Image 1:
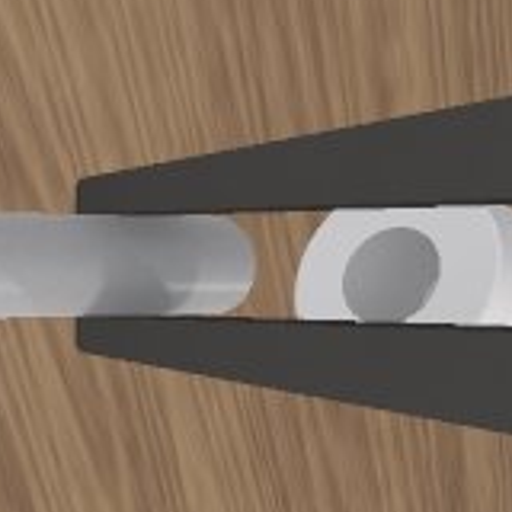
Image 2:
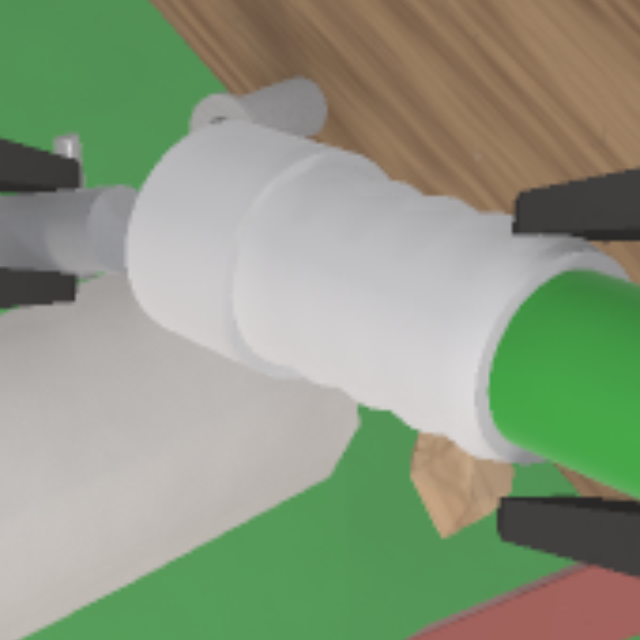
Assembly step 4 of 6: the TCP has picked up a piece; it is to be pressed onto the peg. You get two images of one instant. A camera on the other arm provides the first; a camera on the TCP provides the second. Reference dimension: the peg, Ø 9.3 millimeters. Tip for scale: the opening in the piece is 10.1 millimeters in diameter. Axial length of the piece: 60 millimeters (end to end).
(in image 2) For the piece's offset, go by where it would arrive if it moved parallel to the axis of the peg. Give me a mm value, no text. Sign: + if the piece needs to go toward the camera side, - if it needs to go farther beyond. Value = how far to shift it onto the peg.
-4.5

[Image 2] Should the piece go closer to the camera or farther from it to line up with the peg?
Farther

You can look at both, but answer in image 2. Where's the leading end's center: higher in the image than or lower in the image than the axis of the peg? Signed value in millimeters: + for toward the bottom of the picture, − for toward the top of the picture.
0.6

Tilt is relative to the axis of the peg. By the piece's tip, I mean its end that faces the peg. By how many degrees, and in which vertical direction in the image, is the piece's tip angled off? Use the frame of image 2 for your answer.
16.1° up

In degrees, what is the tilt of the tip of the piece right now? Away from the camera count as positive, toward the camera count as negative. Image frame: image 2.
+2.7°

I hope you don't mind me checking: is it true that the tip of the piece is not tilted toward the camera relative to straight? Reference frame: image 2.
Yes
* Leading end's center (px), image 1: (390, 275)
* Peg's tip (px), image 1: (213, 265)
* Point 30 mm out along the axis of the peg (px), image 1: (418, 265)
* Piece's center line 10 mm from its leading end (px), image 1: (454, 303)
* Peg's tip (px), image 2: (121, 228)
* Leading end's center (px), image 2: (213, 228)
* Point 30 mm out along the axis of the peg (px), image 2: (330, 215)
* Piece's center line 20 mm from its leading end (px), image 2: (359, 284)
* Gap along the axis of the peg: 19.2 mm
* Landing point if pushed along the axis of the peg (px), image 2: (88, 235)
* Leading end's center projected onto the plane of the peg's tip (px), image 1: (253, 276)
